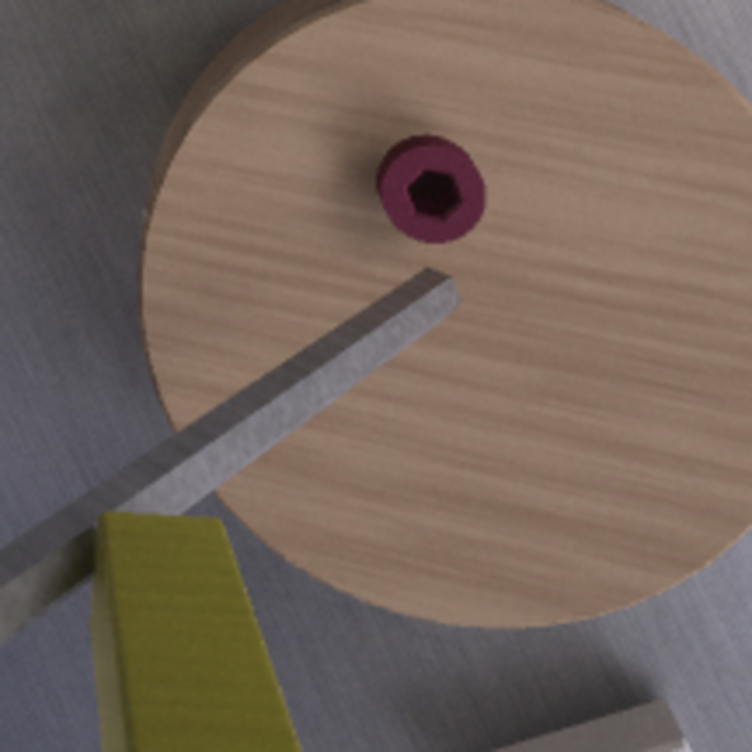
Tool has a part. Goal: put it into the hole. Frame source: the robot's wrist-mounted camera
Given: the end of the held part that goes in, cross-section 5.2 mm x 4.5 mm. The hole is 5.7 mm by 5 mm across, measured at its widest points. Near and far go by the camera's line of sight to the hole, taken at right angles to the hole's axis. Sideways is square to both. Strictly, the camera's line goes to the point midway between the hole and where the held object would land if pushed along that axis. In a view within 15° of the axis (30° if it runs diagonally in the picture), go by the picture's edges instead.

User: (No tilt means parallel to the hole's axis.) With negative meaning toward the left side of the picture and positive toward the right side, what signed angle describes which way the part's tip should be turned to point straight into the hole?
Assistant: -30°
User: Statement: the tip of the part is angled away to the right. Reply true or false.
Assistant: true
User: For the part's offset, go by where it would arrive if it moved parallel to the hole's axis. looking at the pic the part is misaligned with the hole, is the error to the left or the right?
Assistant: to the left
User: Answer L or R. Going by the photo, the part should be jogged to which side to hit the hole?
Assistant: R
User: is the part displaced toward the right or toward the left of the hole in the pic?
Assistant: toward the left
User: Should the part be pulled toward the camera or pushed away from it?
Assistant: pulled
